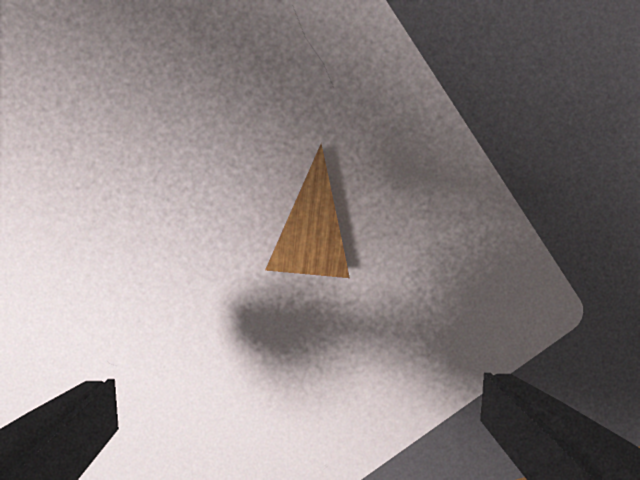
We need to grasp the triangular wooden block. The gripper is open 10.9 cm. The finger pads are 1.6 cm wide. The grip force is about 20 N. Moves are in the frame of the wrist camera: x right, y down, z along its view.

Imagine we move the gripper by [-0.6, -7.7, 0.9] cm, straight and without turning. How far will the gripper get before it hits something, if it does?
All the way

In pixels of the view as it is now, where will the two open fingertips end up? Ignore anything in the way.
[117, 147] and [450, 152]

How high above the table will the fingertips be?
6.3 cm

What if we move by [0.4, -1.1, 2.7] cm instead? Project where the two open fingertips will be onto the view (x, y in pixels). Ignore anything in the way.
[173, 338] and [458, 335]

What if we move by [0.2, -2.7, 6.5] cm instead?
[202, 283] and [421, 282]

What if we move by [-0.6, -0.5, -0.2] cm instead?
[92, 388] and [464, 381]

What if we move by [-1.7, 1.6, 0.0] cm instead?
[59, 458] and [425, 448]

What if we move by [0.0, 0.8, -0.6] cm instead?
[103, 442] and [491, 432]

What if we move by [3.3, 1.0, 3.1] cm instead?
[250, 390] and [524, 385]
